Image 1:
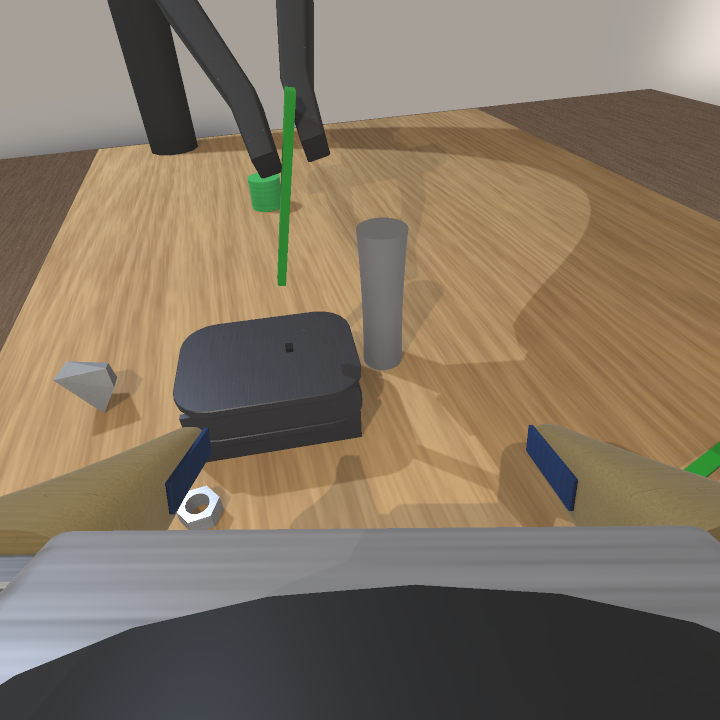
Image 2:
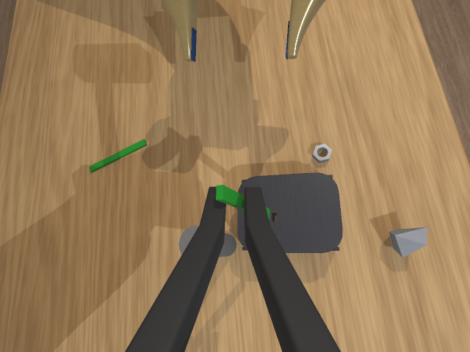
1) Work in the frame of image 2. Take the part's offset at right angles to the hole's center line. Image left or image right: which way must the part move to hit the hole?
Image right
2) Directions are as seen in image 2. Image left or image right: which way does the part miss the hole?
Image left
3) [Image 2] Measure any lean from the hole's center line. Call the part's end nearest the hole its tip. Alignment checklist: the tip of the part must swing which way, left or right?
left
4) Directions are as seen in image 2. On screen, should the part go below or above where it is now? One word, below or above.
above
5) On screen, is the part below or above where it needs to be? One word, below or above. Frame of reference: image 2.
below
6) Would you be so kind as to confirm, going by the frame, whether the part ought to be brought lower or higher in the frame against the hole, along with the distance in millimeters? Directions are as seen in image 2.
Higher, 1.7 mm
